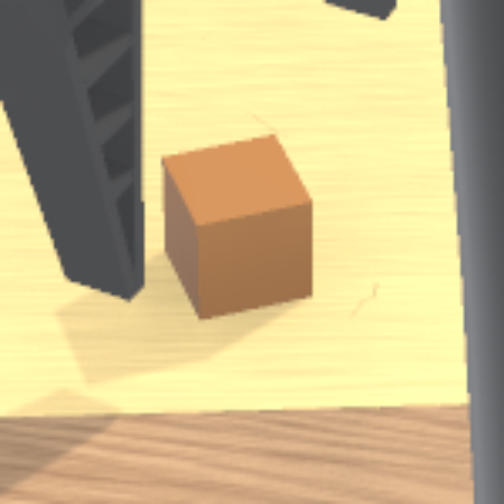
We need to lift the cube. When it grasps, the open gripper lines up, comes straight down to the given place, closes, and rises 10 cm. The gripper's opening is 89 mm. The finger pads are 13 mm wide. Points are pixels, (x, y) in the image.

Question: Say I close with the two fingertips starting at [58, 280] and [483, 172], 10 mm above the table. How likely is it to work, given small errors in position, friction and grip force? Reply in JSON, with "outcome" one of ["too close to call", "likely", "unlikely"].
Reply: {"outcome": "likely"}
